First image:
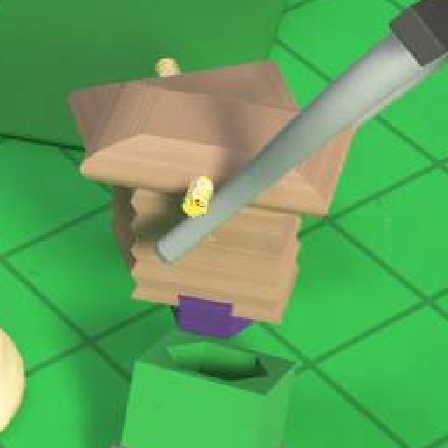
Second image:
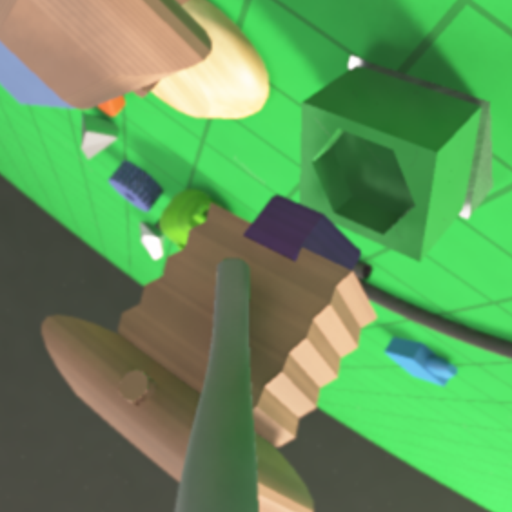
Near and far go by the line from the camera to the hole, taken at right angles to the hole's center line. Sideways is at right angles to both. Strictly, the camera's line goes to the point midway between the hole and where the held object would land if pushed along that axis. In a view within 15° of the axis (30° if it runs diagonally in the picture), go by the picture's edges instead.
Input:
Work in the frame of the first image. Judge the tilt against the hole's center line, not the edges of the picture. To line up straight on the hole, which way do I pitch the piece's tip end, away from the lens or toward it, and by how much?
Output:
Toward the lens, 24°

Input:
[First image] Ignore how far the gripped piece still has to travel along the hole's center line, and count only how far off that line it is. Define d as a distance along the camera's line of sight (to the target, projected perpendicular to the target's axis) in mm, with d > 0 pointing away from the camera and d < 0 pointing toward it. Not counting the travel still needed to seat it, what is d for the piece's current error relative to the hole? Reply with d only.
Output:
-3.7

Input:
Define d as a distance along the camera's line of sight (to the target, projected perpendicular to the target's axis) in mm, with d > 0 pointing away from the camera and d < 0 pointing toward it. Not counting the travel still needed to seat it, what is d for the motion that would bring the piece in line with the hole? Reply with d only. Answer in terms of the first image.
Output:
3.7

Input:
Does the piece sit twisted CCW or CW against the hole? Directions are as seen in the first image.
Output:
It sits twisted 5° CCW.

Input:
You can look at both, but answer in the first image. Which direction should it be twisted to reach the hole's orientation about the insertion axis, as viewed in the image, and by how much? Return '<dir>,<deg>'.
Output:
clockwise,5

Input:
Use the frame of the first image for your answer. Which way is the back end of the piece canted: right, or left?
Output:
It's canted left.

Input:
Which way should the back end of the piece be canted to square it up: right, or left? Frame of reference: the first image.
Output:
It should be canted right.

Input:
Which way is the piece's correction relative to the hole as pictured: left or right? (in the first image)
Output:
Right
